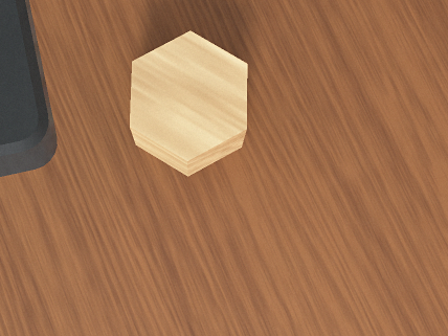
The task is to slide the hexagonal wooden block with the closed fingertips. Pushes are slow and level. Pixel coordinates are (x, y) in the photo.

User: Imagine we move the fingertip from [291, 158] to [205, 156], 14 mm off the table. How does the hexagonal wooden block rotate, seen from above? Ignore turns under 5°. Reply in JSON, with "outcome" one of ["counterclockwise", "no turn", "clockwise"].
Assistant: {"outcome": "clockwise"}
